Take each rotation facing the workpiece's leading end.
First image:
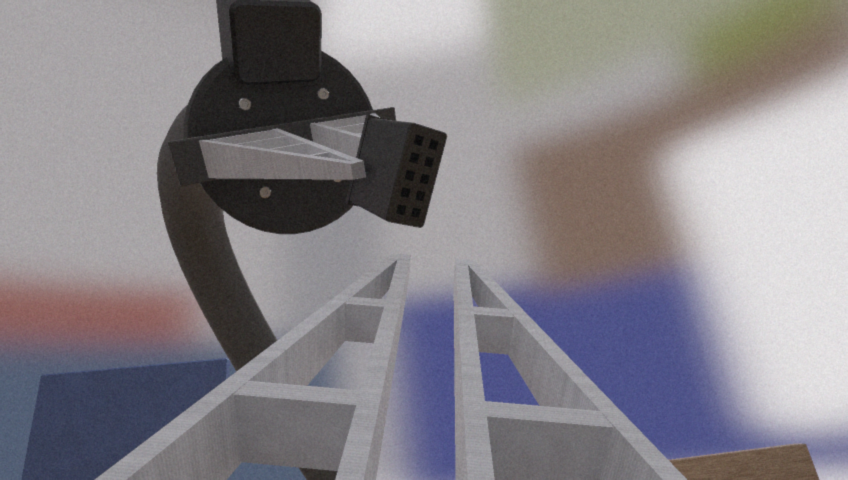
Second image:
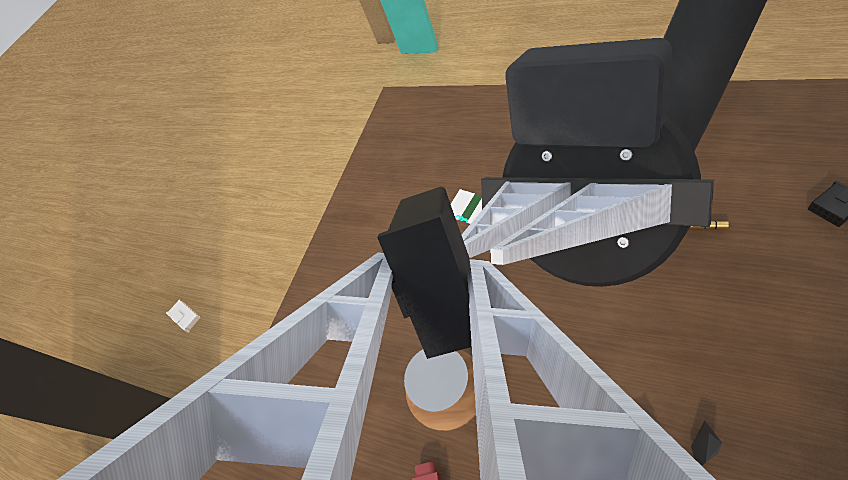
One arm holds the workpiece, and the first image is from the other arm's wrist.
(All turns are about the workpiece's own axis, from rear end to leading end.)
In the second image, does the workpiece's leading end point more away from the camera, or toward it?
away

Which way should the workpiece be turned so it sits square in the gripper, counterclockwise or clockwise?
counterclockwise

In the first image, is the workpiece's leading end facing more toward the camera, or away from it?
toward

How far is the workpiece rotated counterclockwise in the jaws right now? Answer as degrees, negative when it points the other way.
-24
